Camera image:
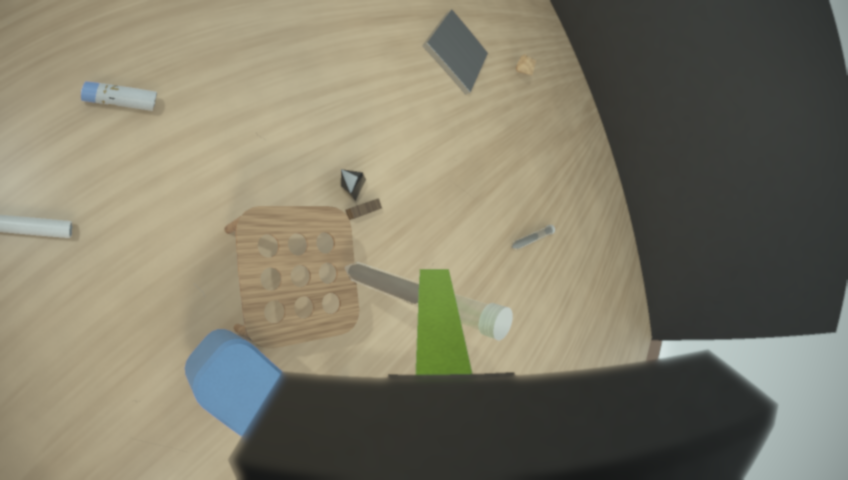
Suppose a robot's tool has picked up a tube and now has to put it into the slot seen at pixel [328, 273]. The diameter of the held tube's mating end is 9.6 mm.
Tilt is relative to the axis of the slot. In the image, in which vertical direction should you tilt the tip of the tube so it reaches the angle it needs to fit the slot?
Down
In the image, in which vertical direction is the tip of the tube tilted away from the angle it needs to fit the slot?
Up
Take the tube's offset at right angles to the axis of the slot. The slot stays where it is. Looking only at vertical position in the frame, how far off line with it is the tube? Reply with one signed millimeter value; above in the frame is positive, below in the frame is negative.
+2.1 mm
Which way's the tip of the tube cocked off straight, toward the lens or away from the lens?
Toward
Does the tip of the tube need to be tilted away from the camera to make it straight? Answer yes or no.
yes
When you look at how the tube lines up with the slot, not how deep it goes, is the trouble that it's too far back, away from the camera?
Yes
